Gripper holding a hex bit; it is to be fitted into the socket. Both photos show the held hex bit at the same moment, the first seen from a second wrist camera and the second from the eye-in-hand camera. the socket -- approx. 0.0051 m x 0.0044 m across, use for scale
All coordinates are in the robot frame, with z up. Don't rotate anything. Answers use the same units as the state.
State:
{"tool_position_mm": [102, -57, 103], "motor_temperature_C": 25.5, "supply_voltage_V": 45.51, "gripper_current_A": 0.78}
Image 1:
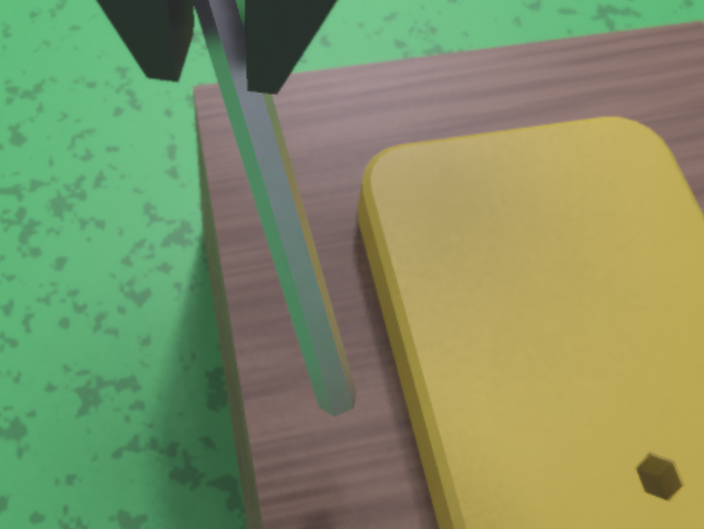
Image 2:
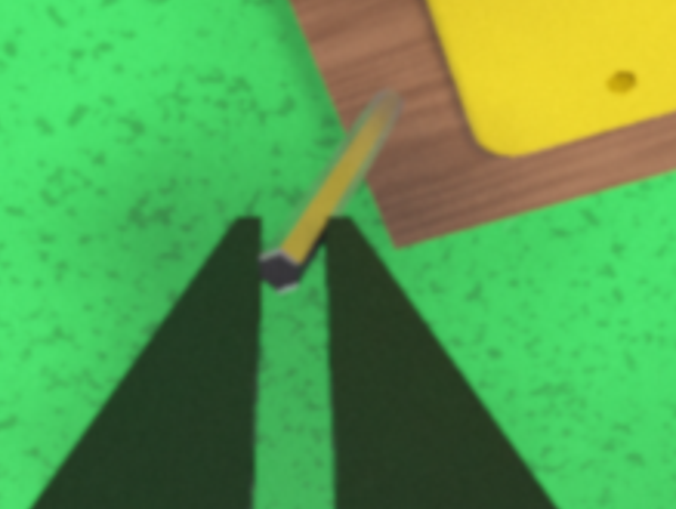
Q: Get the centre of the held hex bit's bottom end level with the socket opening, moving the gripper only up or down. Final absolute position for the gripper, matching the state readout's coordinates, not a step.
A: [102, -57, 99]
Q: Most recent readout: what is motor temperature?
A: 25.5 C
